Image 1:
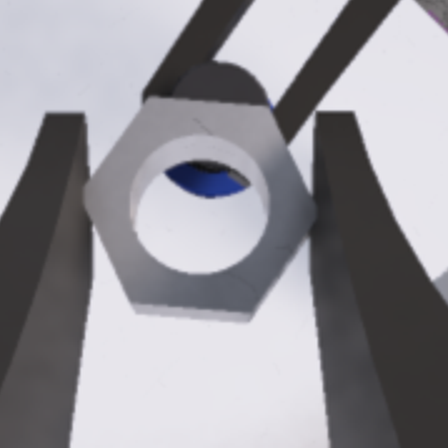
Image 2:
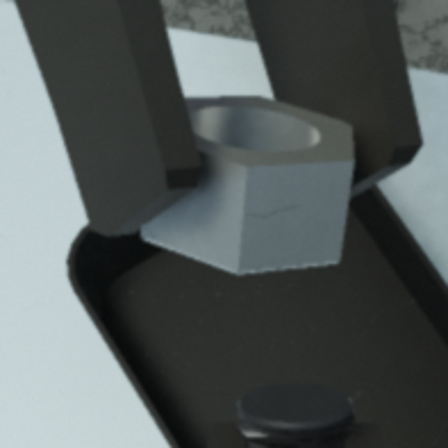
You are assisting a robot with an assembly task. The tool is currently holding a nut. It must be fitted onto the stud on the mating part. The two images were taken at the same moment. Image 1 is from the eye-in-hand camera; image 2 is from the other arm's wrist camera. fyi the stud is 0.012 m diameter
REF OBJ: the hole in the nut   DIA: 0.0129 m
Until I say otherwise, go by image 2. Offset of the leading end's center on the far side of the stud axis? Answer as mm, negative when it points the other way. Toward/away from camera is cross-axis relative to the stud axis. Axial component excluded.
10.9
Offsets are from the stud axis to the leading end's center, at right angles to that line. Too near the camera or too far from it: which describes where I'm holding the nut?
Too far from it.
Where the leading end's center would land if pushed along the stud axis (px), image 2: (247, 365)
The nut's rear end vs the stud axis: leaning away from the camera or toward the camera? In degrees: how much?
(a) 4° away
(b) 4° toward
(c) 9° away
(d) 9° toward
d
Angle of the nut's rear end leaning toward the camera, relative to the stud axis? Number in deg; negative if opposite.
9
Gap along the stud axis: 14.2 mm
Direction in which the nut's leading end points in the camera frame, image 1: [0.00, 0.16, 0.99]
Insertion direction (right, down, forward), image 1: [-0.02, -0.04, 1.00]
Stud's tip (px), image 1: (218, 113)
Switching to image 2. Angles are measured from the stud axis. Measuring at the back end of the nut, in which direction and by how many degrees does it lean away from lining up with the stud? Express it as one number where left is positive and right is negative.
-7°
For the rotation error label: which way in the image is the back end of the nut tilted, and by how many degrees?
Right, 7°
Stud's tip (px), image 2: (295, 402)
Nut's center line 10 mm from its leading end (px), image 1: (199, 204)
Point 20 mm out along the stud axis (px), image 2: (293, 193)
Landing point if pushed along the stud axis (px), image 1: (200, 220)
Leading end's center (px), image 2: (244, 230)
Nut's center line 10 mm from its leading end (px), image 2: (253, 130)
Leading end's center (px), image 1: (200, 222)
